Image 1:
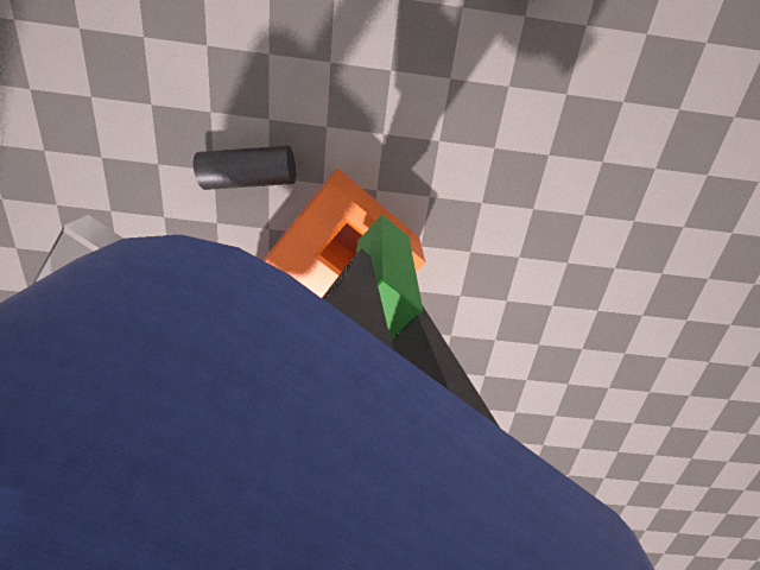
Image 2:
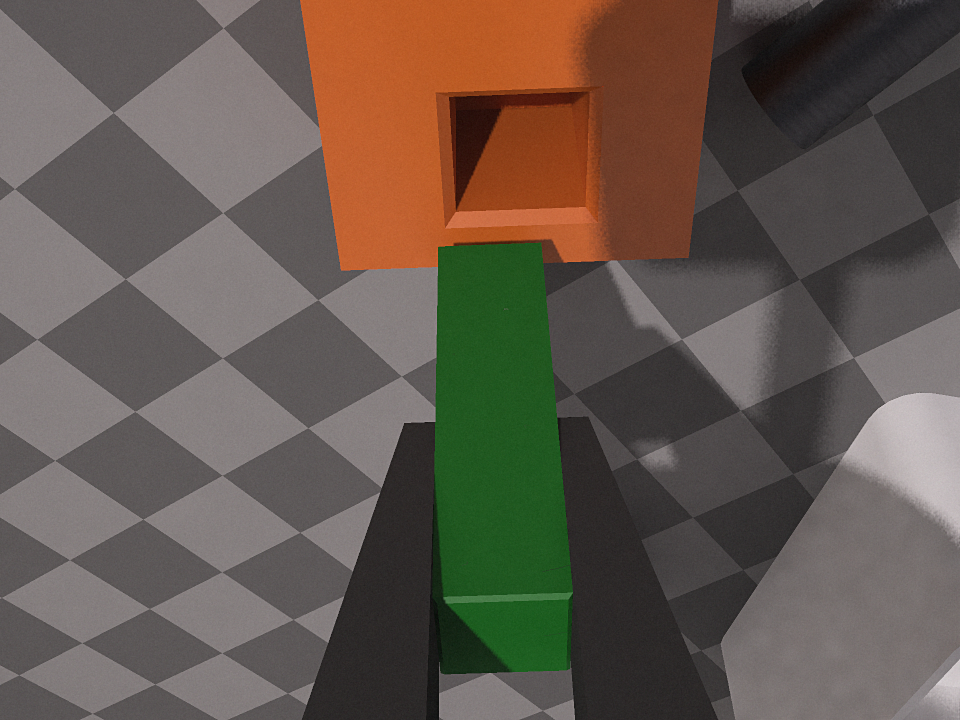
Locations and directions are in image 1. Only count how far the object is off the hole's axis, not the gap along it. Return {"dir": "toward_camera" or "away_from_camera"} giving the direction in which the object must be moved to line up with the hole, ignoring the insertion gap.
{"dir": "away_from_camera"}
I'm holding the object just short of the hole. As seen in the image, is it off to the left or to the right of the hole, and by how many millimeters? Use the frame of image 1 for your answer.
To the right, 14.4 mm
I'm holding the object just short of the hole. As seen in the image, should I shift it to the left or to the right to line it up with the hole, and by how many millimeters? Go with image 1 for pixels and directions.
To the left, 14.4 mm
